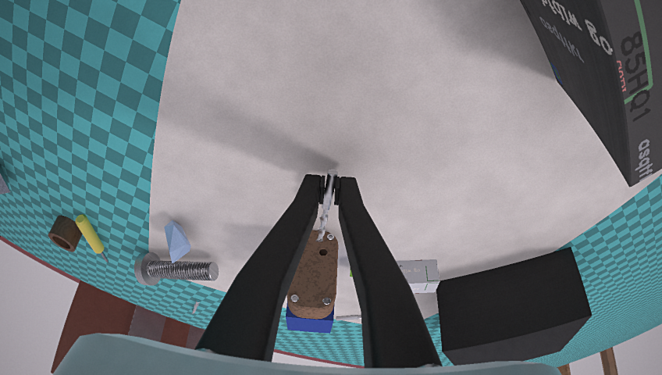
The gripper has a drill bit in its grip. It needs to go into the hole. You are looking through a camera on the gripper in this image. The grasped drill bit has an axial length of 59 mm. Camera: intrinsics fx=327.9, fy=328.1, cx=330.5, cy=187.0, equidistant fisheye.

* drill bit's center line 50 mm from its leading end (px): [330, 185]
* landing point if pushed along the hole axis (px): [318, 251]
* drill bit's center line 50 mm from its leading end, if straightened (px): [323, 186]
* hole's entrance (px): [323, 252]
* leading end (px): [319, 240]
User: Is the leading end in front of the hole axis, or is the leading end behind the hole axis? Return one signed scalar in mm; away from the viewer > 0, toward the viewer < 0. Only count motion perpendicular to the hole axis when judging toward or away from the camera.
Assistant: 0.2
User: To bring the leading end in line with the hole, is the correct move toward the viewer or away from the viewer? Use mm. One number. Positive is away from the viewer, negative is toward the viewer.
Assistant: -0.2
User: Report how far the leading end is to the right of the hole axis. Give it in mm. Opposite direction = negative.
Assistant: -3.3
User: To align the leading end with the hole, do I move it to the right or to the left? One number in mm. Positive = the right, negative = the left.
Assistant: 3.3
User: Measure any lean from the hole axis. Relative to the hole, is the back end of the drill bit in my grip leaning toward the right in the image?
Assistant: Yes
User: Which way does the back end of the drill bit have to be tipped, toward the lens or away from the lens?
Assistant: Toward the lens
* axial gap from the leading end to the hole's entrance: 13.5 mm
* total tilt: 4°
